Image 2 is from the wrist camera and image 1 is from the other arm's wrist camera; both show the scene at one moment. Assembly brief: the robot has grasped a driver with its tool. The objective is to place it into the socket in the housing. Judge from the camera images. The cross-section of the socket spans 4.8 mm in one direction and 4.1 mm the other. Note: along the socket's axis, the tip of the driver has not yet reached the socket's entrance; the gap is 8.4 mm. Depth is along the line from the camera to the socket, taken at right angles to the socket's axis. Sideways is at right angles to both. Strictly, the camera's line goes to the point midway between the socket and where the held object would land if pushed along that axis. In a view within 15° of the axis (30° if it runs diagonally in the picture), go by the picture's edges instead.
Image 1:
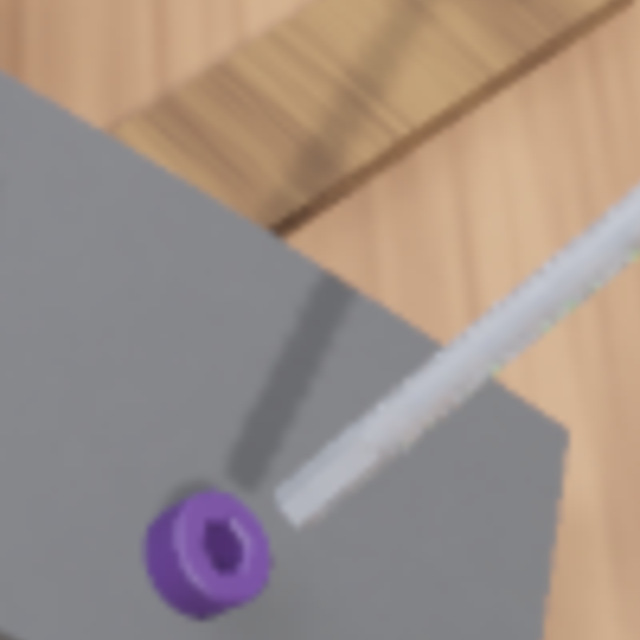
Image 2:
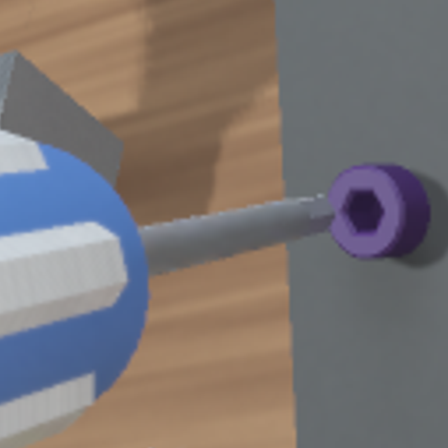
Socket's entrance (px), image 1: [226, 546]
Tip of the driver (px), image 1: [291, 510]
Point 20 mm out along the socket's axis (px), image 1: [386, 474]
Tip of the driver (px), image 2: [317, 213]
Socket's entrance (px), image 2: [362, 212]
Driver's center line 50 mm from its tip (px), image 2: [154, 250]
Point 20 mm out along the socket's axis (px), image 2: [240, 218]
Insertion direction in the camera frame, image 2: [0.75, 0.03, 0.66]
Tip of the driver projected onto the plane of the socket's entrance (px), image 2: [367, 211]
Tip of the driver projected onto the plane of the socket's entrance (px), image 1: [227, 539]

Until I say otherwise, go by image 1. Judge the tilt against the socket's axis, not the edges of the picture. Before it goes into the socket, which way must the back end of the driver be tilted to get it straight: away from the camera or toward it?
The back end must be tilted 17° toward the camera.

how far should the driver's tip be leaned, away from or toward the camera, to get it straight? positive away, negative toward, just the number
+17°

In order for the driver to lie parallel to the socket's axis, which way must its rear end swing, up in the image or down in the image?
Down

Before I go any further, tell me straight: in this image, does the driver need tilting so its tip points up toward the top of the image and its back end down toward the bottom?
Yes
